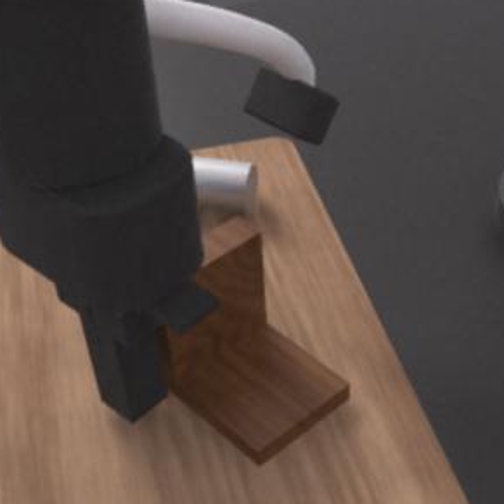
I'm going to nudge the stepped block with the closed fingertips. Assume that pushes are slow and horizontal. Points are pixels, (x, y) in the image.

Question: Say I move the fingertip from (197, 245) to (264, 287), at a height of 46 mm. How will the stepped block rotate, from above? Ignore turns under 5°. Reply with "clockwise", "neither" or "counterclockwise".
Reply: clockwise
